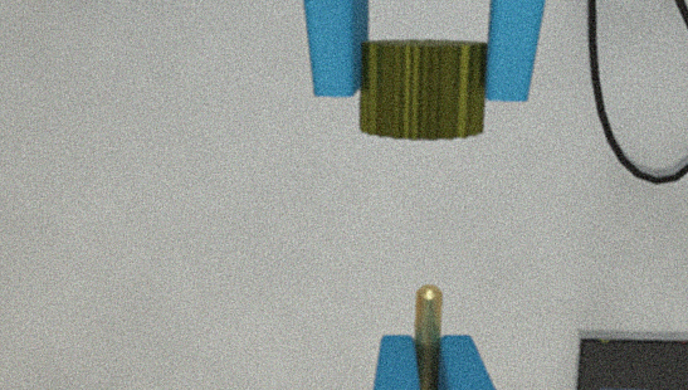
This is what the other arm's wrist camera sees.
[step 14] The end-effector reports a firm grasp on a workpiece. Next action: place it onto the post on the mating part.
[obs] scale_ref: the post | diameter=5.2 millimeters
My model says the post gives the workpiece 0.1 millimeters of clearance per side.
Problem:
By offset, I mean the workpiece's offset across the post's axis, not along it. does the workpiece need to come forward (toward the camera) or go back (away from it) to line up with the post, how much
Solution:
forward, 3.1 mm
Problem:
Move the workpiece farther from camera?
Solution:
No
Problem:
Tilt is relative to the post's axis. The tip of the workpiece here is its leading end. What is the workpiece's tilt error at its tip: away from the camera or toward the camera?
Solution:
The tip is off by 4° toward the camera.
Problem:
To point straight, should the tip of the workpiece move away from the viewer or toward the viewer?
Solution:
away
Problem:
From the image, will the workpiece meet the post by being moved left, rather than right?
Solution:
No
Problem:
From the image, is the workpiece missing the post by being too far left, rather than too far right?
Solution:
Yes
